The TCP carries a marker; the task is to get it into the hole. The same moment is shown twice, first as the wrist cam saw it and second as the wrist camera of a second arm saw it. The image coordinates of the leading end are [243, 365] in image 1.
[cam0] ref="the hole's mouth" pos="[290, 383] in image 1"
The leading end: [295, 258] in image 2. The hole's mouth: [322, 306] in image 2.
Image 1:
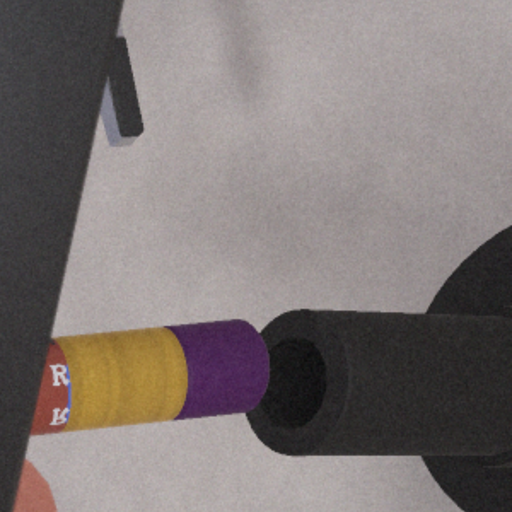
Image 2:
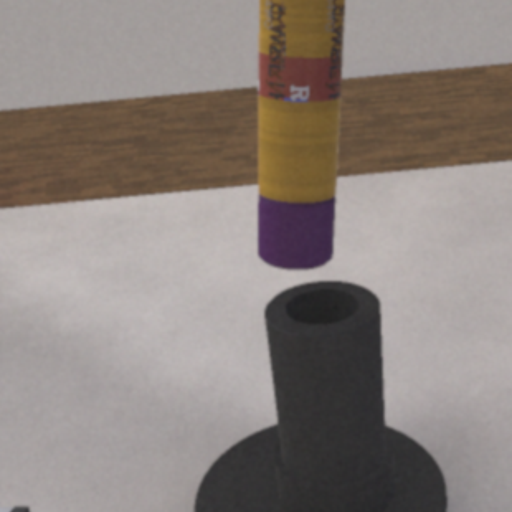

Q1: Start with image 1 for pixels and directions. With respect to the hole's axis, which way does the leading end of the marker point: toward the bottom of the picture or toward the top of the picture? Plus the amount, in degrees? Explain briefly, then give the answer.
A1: Leading end at [243, 365]
30 mm back along its center line: [76, 383]
If it were straight, that would be at [82, 362]
The difference has a component of 21.1 px toward the bottom of the picture
At about 5.97 px/mm, that's 21.1 / 5.97 = 3.5 mm
Its tail end leans asin(3.5 / 30) = 7° that way, so its leading end points toward the top of the picture
Answer: 7° up
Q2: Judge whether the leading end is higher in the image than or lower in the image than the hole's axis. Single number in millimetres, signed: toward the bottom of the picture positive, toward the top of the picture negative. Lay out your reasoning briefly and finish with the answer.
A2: Leading end at [243, 365], hole at [290, 383]
Gap along the axis ≈ 13.1 mm
Pushed straight in, it lands at [309, 367]
Its miss has a component of 16.3 px toward the top of the picture
Scale that way ≈ 5.63 px/mm
Offset = 16.3 / 5.63 = 2.9 mm
Answer: -2.9
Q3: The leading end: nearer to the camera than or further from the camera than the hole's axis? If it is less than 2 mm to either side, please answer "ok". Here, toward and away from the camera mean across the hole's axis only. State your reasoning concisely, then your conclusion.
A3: Image 1: leading end at [243, 365], hole at [290, 383]
Image 2: leading end at [295, 258], hole at [322, 306]
Let g be the gap along the axis, d the offset away from image 1's camera, and s the offset downward in image 1
s ≈ -2.9 mm
In image 1 it looks 7.2 mm out along the axis: 0.76 g + 0.65 d + 0.01 s = 7.2
In image 2 it looks -4.9 mm across the axis (right is positive): 0.96 d + 0.28 s = -4.9
Solving: g = 13.2 mm, d = -4.3 mm
Answer: Nearer
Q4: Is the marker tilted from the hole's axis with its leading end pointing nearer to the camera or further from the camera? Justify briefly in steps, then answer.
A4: If it were straight, the marker would be seen about 52° from end-on
It's seen about 57° from end-on
Its tail end leans 57 - 52 = 5° further from the camera, so its leading end points nearer to the camera
Answer: Nearer
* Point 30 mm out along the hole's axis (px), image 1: [139, 380]
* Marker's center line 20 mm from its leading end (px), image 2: [297, 166]
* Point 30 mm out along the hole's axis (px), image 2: [311, 179]
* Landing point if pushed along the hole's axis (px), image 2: [300, 311]
